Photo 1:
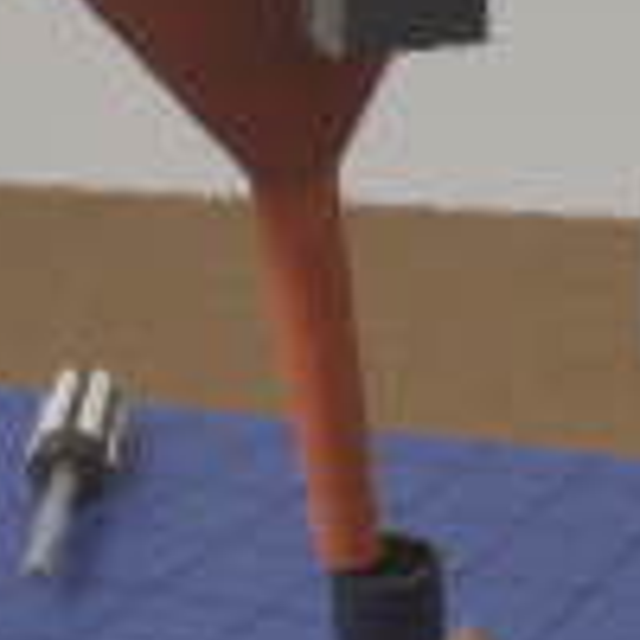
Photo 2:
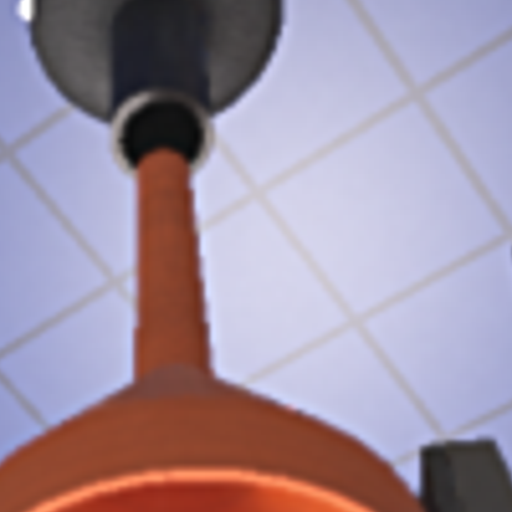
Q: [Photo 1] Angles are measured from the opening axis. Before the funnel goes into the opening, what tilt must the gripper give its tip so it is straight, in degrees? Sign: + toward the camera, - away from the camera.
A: +2°
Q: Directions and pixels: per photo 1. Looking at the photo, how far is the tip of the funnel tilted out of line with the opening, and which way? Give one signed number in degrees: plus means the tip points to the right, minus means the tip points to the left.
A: 4°
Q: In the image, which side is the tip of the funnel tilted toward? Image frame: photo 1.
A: Right
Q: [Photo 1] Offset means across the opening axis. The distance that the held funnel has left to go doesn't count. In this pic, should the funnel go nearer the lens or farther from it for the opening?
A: Farther
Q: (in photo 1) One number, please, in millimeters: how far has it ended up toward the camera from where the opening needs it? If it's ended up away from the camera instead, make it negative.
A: +1.8 mm
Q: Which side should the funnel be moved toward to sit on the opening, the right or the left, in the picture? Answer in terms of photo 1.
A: right
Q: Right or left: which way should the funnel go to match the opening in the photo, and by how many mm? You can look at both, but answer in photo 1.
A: Right, 4.0 mm
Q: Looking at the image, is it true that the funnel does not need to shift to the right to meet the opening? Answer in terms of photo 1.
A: No
